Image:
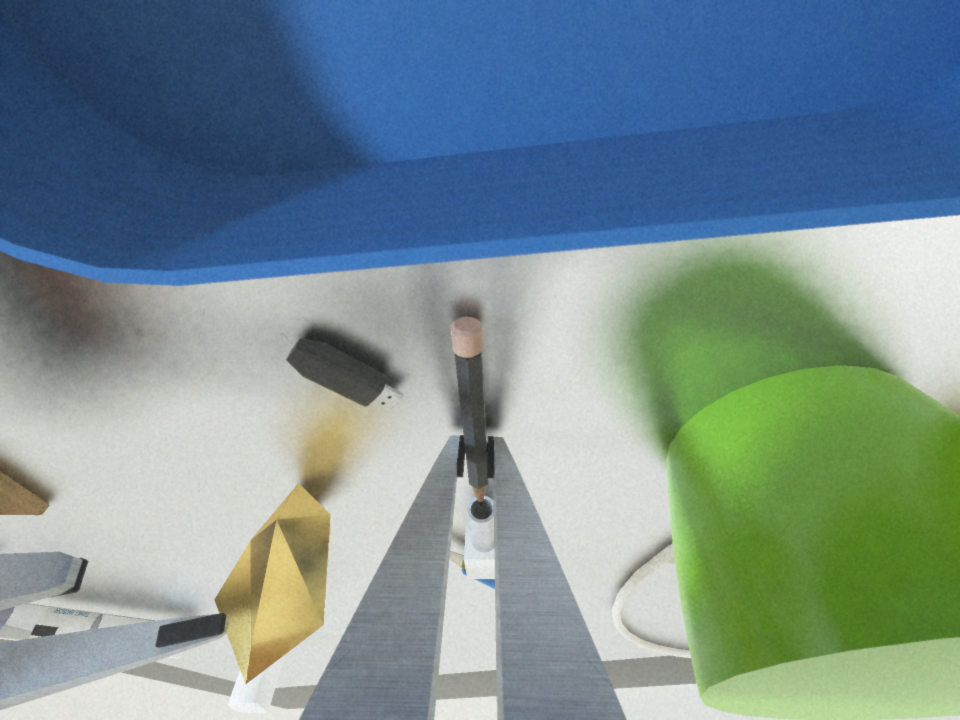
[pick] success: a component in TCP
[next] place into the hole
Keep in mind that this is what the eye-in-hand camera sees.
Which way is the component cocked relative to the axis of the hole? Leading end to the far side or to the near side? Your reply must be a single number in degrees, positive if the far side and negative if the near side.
-2

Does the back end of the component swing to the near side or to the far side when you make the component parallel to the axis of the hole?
near side

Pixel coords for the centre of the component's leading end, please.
[480, 505]

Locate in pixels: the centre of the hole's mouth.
[481, 508]

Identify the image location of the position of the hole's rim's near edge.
[482, 519]

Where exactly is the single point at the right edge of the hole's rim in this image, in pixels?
[492, 507]

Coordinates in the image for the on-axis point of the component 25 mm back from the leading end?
[477, 467]

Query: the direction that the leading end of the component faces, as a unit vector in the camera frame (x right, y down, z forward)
[0.03, 0.75, 0.66]

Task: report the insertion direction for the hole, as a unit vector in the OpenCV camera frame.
[0.03, 0.73, 0.69]

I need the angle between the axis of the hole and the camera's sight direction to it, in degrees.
27

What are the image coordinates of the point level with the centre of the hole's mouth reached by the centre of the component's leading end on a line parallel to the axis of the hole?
[481, 507]

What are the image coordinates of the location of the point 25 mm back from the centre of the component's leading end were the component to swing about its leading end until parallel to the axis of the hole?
[477, 470]
